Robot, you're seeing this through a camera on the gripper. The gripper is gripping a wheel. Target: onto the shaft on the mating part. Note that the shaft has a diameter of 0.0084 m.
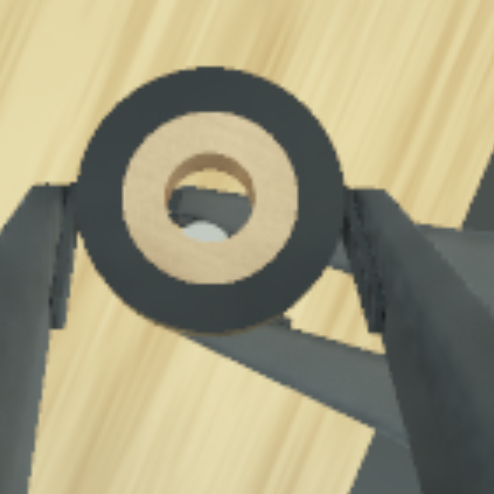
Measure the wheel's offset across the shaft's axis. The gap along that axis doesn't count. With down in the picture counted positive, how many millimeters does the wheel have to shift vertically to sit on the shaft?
2.5 mm
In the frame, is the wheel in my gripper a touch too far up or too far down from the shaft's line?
up
